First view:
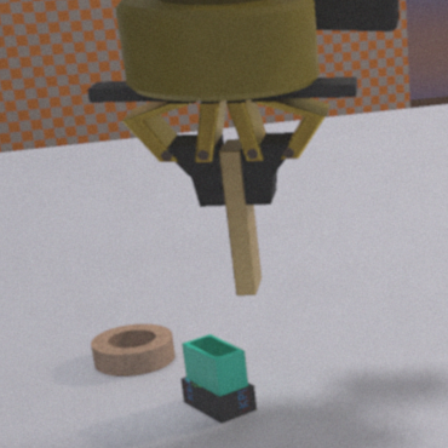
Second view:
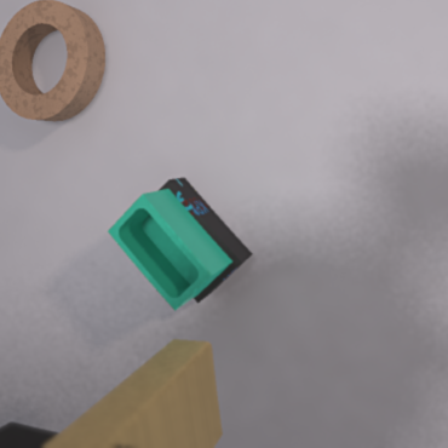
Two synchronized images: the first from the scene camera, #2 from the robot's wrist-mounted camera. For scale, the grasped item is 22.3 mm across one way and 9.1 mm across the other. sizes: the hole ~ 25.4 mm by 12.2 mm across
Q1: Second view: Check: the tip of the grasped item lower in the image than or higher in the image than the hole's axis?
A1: Lower
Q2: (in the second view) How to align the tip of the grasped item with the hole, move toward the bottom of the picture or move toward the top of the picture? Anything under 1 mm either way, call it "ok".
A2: Up
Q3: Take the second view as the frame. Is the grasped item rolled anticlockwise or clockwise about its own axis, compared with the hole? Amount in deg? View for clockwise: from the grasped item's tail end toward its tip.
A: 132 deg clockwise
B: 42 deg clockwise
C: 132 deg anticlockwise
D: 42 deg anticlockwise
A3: B
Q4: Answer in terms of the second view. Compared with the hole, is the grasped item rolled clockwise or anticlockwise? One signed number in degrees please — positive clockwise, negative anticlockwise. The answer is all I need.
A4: +42
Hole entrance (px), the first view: (213, 346)
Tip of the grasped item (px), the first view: (249, 287)
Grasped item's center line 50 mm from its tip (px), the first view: (237, 181)
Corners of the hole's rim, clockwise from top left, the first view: (187, 342), (209, 335), (238, 349), (216, 357)
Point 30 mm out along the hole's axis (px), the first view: (206, 288)
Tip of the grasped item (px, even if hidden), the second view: (197, 388)
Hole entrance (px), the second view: (157, 253)
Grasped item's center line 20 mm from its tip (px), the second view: (160, 431)
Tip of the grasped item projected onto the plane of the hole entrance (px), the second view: (244, 333)
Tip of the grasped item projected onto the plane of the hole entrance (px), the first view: (257, 363)
